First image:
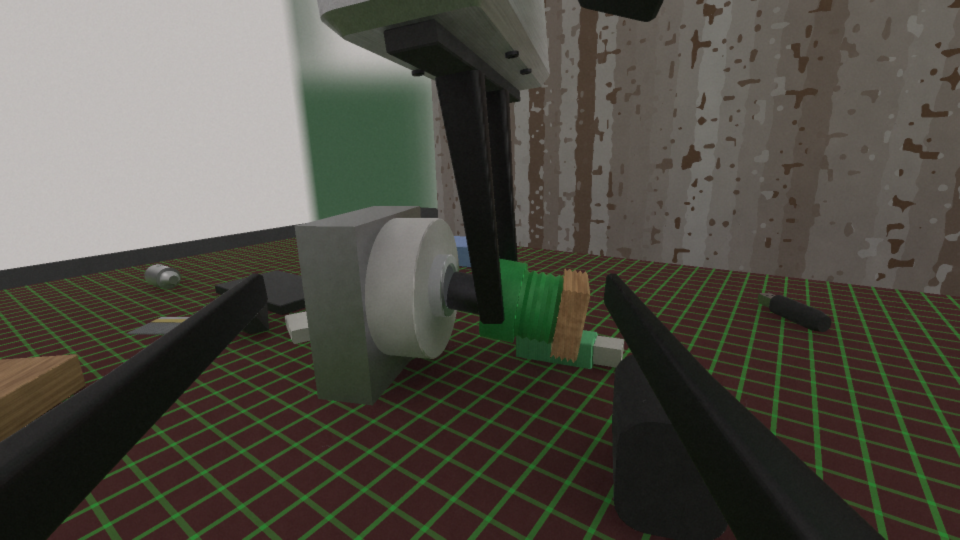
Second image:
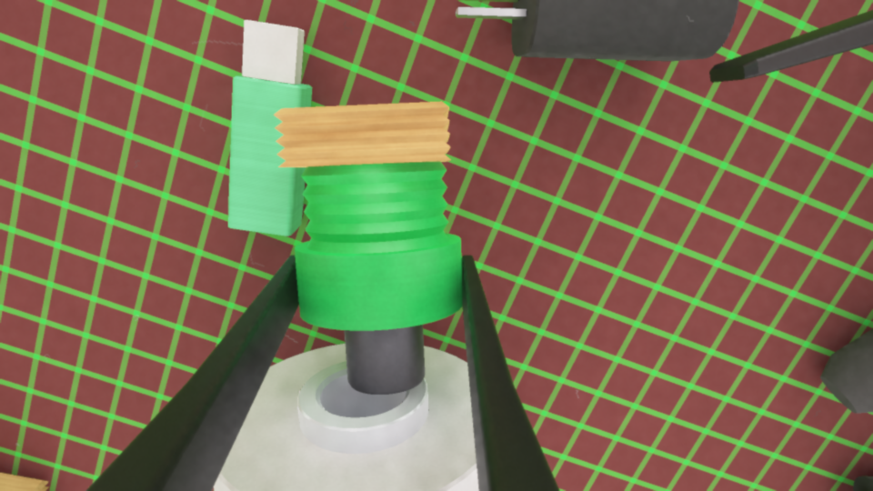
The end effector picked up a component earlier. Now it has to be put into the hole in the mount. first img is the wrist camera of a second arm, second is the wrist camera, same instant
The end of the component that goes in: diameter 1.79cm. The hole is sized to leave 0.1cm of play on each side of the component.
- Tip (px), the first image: (452, 289)
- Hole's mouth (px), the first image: (450, 285)
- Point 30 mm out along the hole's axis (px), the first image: (512, 288)
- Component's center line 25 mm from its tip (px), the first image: (504, 299)
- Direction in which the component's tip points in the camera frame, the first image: [-0.97, -0.17, 0.17]
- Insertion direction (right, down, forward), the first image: [-0.97, -0.03, 0.24]
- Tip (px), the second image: (386, 379)
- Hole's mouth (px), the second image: (363, 389)
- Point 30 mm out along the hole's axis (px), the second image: (355, 267)
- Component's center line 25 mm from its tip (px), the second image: (380, 273)
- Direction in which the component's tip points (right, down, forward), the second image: [0.04, 0.99, 0.15]
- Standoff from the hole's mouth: 2.4 mm
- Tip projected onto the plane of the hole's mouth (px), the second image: (387, 388)
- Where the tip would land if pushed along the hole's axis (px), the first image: (447, 289)
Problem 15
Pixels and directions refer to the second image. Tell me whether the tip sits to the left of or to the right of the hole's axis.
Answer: Right
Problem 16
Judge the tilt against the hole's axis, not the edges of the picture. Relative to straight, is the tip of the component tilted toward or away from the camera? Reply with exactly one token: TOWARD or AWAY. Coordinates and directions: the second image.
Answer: TOWARD
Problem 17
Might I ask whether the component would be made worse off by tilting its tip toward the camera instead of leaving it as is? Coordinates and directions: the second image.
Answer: Yes
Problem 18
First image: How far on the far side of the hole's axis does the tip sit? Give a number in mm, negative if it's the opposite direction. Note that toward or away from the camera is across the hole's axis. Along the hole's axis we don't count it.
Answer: -5.2
